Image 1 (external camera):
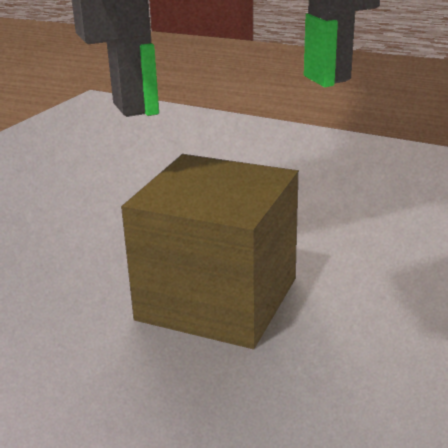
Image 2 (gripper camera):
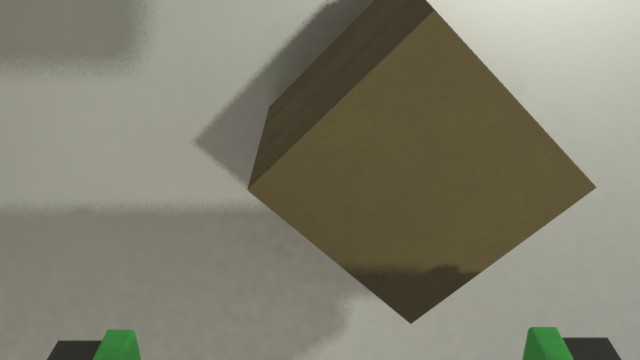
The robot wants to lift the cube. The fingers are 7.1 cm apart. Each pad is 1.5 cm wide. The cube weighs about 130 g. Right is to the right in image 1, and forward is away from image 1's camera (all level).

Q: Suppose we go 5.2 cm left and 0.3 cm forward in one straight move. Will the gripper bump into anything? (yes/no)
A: no
